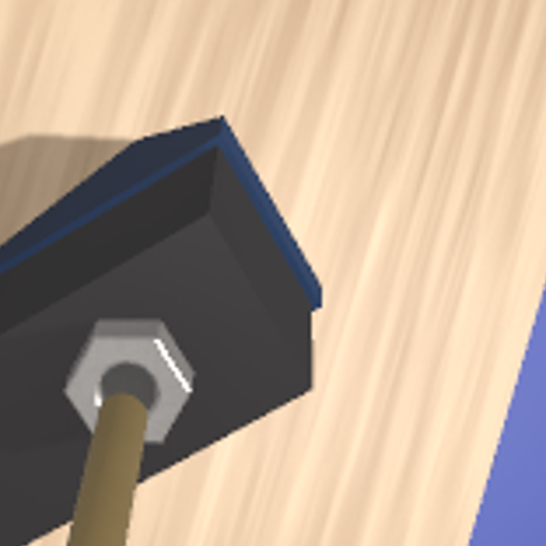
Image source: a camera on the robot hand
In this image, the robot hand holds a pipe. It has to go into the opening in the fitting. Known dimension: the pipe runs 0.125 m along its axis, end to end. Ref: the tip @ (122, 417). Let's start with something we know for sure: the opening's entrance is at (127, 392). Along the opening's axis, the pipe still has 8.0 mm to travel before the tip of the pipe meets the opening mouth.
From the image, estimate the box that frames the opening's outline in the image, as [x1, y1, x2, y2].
[98, 365, 156, 419]
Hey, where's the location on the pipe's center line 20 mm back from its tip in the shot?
(110, 476)
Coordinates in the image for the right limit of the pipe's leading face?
(147, 423)
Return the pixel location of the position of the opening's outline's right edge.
(155, 399)
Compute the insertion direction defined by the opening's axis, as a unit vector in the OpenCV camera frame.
[0.01, -0.52, 0.85]
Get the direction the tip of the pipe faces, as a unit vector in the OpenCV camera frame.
[0.01, -0.52, 0.85]
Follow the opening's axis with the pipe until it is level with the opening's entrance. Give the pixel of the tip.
(127, 396)
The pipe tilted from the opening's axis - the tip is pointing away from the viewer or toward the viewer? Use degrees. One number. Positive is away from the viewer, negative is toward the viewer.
0
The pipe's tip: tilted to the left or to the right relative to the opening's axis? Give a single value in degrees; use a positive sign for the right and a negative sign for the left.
0
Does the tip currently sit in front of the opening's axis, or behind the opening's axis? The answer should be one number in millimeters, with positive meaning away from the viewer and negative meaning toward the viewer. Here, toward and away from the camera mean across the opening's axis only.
0.5
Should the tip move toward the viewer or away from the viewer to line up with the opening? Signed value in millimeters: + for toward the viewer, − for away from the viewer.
0.5
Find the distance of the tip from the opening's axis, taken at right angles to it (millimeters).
0.5
